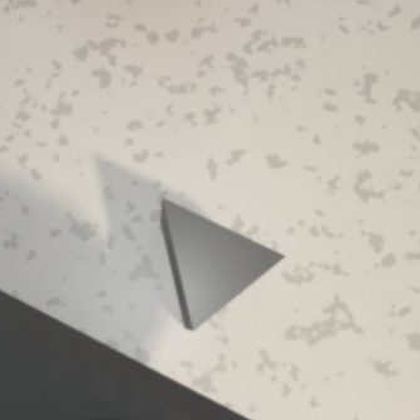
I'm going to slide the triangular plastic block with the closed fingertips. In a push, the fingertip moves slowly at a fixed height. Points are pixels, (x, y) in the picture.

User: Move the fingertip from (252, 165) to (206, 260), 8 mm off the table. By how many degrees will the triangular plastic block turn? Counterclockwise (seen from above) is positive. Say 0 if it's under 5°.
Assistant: 0
